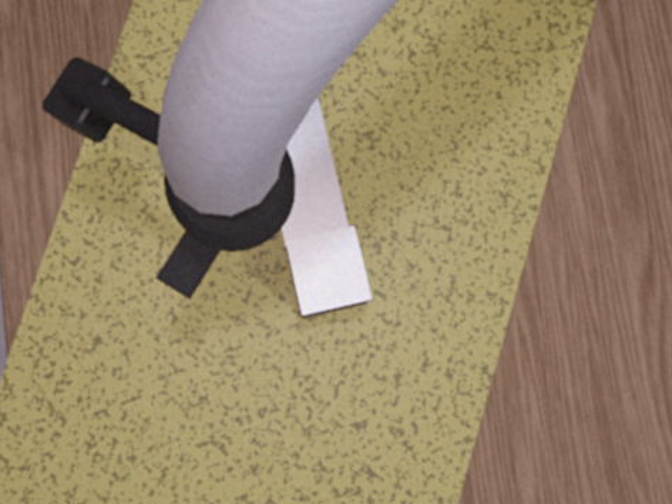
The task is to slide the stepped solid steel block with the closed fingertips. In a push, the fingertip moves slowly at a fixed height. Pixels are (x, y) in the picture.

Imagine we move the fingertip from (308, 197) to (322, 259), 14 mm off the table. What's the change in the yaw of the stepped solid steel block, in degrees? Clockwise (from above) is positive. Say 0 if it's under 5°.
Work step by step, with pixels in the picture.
In the picture, it goes mostly down.
The center of mass is at (318, 238).
The push's line passes through the center of mass.
Pushing down, through the center of mass, slides it with almost no turn.
Answer: 0
